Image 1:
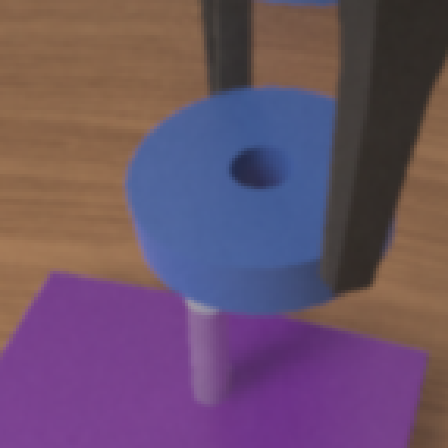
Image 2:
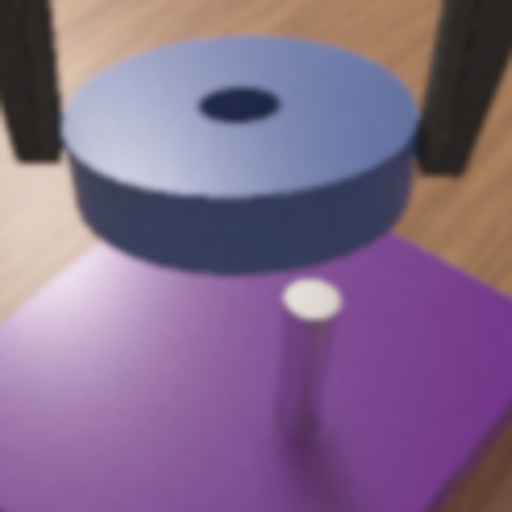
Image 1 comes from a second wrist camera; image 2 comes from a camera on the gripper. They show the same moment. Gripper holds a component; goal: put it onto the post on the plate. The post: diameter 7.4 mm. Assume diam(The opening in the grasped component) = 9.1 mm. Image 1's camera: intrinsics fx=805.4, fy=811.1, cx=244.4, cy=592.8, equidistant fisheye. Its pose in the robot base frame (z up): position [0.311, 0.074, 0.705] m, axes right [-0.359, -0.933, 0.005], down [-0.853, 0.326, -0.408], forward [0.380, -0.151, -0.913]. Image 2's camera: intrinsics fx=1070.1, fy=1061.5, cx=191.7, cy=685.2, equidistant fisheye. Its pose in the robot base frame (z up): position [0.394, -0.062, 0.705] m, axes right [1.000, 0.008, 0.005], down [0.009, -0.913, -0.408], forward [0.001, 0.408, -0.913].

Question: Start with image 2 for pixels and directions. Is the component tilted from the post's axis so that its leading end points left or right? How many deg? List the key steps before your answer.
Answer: Leading end at (243, 180)
10 mm back along its center line: (239, 105)
If it were straight, that would be at (246, 111)
The difference has a component of 8.3 px left
At about 9.34 px/mm, that's 8.3 / 9.34 = 0.9 mm
Its top leans asin(0.9 / 10) = 5° that way, so its leading end points right
=> 5 degrees right
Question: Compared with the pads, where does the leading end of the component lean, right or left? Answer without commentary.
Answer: right
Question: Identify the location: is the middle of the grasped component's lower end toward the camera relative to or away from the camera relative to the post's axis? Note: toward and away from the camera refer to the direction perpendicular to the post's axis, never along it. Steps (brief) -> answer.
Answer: Image 2: leading end at (243, 180), post at (312, 298)
Image 1: leading end at (266, 216), post at (207, 299)
Let g be the gap along the axis, d the offset away from image 2's camera, and s the offset to the right in image 2
s ≈ -9.9 mm
In image 2 it looks 12.8 mm out along the axis: 0.71 g + 0.7 d + 0.03 s = 12.8
In image 1 it looks 9.2 mm across the axis (right is positive): -0.98 d - 0.2 s = 9.2
Solving: g = 25.7 mm, d = -7.4 mm
=> toward
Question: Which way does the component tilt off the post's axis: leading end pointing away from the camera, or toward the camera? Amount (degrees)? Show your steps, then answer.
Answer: If it were straight, the component would be seen about 51° from end-on
It's seen about 58° from end-on
Its top leans 58 - 51 = 7° away from the camera, so its leading end points toward the camera
=> 7 degrees toward
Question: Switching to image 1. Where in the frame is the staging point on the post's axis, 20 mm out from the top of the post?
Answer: (203, 213)
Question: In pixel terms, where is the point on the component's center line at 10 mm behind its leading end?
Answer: (261, 168)
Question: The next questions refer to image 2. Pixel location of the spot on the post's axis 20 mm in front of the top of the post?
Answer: (327, 187)
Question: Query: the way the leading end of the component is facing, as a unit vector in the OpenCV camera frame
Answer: [0.07, 0.51, 0.86]
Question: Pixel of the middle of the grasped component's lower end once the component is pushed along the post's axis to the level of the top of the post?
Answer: (235, 329)
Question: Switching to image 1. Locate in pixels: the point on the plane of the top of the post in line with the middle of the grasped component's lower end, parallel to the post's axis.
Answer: (262, 330)
